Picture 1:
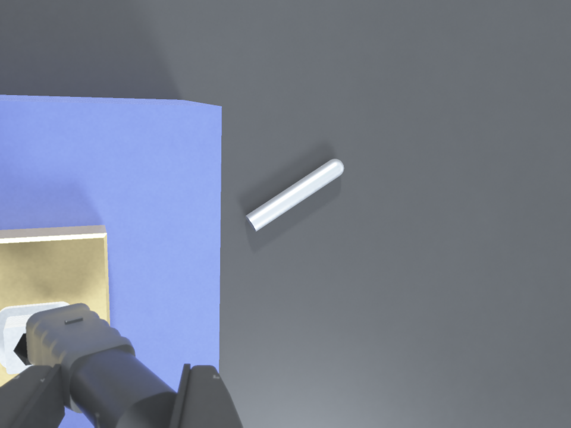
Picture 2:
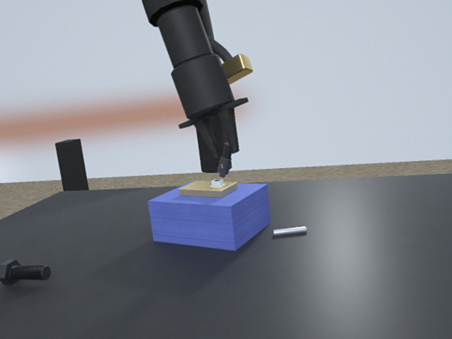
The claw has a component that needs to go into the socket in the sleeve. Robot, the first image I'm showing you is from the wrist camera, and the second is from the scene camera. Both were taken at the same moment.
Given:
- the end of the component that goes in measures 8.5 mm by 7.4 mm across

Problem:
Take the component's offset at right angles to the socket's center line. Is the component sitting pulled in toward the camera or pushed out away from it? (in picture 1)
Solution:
Pulled in toward the camera, 7.1 mm.
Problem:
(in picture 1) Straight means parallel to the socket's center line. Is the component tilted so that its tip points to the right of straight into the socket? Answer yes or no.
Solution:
no
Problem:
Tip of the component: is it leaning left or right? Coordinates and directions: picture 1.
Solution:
Left.
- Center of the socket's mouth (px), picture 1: (35, 348)
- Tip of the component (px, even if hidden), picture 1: (51, 325)
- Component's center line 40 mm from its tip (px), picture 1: (136, 410)
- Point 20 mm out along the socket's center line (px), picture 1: (29, 395)
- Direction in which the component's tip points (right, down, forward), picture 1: [-0.65, -0.20, 0.73]
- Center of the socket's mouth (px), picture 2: (217, 180)
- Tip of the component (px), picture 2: (222, 176)
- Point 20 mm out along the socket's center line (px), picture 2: (215, 165)
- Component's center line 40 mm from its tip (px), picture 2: (228, 148)
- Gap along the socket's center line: 3.7 mm
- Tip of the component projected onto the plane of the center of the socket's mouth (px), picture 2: (222, 179)
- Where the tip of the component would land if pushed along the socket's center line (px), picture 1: (52, 318)
